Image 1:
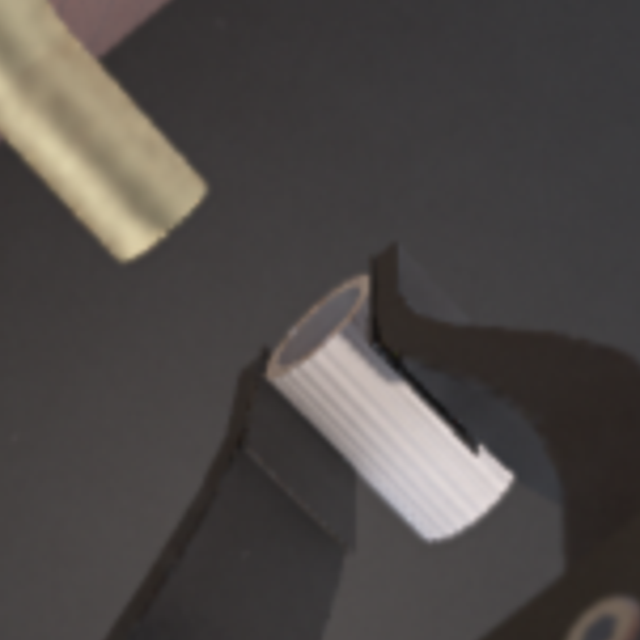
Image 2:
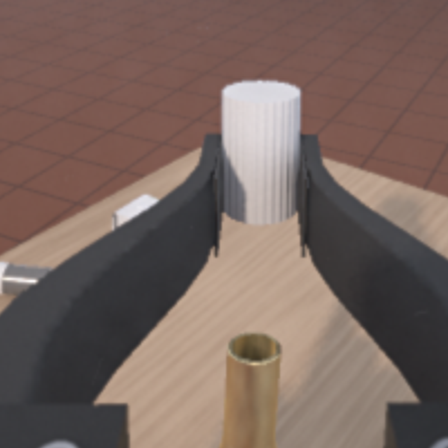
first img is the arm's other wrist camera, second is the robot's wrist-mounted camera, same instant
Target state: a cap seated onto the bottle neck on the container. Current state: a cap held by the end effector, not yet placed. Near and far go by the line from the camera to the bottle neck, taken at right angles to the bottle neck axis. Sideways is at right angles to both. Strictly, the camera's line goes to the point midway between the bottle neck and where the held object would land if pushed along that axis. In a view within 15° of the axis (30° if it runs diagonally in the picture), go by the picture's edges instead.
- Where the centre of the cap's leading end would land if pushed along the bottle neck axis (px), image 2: [254, 303]

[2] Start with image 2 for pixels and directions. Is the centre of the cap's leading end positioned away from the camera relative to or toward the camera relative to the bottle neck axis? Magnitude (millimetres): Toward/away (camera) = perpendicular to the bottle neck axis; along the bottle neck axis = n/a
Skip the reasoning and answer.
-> 16 mm away

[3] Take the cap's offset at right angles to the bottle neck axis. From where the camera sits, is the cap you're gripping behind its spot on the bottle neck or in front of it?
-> Behind

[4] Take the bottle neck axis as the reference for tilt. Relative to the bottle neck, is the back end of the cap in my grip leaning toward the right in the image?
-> No

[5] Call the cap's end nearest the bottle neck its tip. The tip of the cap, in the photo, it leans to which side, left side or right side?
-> right
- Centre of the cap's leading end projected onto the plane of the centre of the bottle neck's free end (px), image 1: [184, 174]
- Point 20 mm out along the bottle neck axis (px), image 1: [303, 377]
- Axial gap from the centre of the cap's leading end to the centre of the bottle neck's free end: 22 mm
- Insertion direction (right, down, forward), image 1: [-0.62, -0.74, -0.25]
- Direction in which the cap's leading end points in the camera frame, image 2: [-0.02, 0.97, 0.25]

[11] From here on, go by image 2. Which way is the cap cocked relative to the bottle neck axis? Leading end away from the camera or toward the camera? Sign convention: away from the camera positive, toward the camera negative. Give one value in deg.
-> 2
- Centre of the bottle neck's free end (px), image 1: [164, 224]
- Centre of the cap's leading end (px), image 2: [260, 208]
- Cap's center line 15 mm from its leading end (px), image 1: [411, 422]
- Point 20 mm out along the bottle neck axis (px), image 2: [260, 251]
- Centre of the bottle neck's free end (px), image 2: [254, 347]
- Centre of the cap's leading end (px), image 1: [319, 325]
